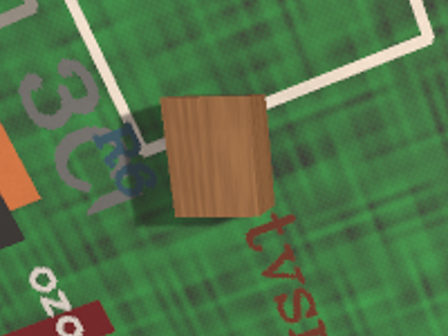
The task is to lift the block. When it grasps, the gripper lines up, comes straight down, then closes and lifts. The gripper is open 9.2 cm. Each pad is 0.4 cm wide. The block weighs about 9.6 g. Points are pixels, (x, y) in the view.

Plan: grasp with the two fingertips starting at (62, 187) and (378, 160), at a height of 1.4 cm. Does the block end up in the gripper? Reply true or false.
true
